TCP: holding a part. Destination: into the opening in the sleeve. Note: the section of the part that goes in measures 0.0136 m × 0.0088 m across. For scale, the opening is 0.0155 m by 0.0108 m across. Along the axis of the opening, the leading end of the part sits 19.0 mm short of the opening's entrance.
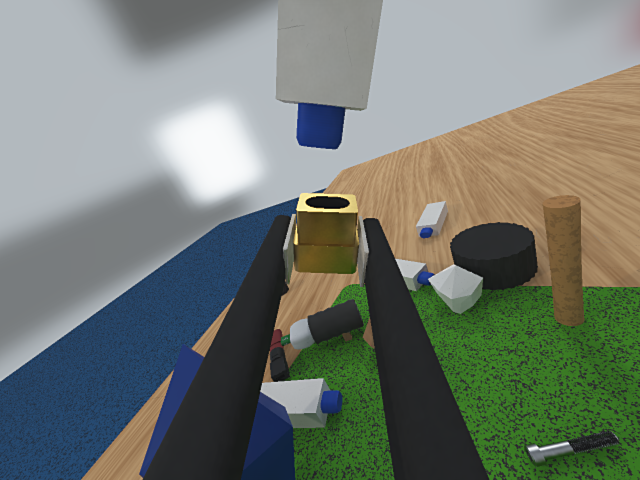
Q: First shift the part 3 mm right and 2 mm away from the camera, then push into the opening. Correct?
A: Not yet. Swing the part's rear end 4° left and 8° toward the camera, pivoting on its tip. Then make that move, and push it straight in.
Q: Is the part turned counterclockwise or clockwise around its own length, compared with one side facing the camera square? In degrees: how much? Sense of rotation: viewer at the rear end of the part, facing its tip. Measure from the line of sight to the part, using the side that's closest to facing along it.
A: 2° clockwise
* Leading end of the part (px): (318, 146)
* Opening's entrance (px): (327, 202)
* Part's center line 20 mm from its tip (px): (325, 69)
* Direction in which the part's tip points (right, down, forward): [-0.10, 0.91, 0.41]
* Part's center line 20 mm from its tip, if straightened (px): (319, 68)
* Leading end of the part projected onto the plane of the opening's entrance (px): (317, 204)
